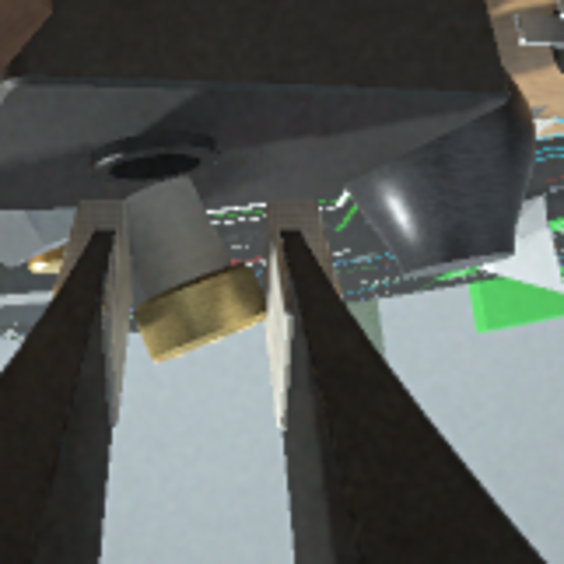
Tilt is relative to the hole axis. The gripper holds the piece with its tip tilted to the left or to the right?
The tip is tilted to the left.

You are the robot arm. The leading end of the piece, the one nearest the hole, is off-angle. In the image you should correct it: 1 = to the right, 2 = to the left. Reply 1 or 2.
1
